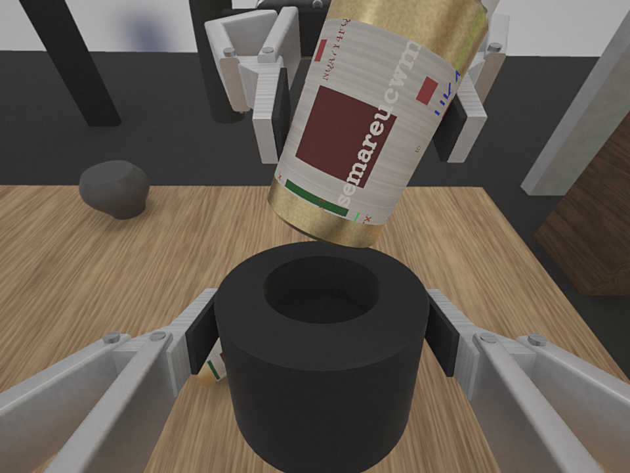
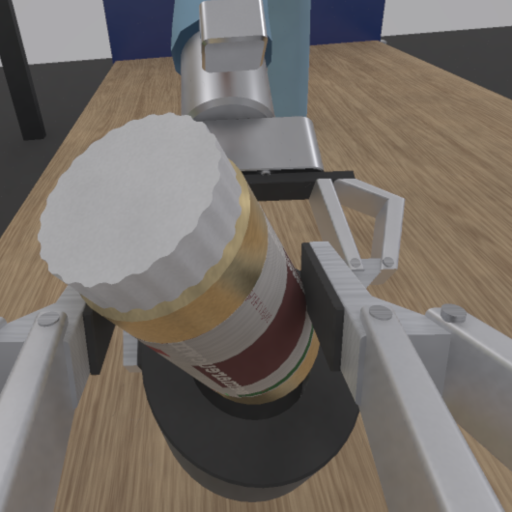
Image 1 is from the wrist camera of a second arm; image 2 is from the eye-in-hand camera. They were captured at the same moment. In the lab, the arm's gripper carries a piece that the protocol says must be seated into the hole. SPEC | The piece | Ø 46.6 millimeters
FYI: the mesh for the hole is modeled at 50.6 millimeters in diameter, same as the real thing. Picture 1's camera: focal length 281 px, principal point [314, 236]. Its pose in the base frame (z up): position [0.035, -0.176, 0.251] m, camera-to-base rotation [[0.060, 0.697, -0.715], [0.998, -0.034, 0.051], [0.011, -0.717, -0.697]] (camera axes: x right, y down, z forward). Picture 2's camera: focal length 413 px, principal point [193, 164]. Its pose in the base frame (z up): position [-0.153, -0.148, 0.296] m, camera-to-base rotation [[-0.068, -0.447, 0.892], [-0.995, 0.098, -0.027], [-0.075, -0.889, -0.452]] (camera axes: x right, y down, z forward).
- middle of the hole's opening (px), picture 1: [321, 283]
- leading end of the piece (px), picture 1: [321, 219]
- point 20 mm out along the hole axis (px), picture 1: [321, 241]
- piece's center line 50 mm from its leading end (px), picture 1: [377, 89]
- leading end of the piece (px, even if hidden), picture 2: [254, 331]
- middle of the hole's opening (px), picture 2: [248, 348]
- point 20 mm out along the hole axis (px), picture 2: [251, 329]
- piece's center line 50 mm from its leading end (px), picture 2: [195, 266]
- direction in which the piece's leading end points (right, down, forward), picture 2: [0.42, 0.62, 0.67]
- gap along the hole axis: 28.2 mm
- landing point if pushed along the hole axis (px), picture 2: [249, 358]
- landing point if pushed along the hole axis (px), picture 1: [321, 279]
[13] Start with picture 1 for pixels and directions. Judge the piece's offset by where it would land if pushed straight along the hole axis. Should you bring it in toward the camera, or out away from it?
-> In toward the camera
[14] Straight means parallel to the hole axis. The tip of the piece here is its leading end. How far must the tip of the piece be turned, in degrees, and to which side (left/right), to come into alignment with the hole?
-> 22 degrees, right
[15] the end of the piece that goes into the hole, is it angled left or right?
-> left
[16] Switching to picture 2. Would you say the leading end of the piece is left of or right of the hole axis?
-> right
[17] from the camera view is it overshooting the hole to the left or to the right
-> to the right
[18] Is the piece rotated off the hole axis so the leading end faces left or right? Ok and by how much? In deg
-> right, 21°
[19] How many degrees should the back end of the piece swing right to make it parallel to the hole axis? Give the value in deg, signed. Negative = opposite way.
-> 21
